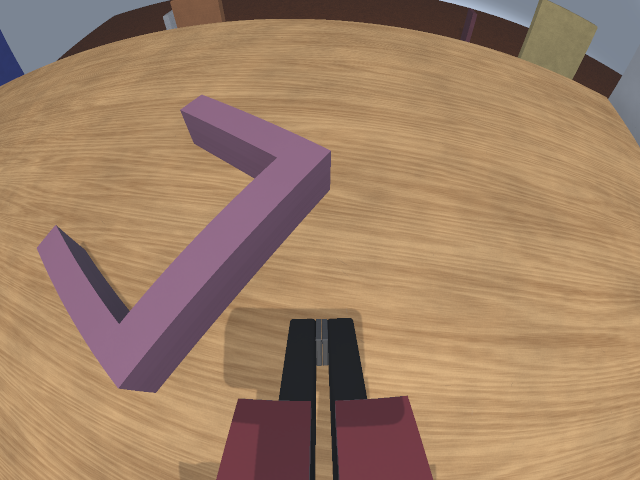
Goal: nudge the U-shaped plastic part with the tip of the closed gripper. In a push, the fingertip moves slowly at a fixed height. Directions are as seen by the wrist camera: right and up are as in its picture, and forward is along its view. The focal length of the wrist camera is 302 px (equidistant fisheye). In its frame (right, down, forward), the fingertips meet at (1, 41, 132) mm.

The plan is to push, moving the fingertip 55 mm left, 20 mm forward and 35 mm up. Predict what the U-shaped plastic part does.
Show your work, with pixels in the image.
The push goes from (321, 331) to (216, 252).
In the image, it goes mostly left.
The center of mass is at (186, 230). Projected to the push's height, it's at (191, 236).
The push's line passes through the center of mass.
Pushing left, through the center of mass, slides it with almost no turn.
Answer: It slides along with almost no turn.
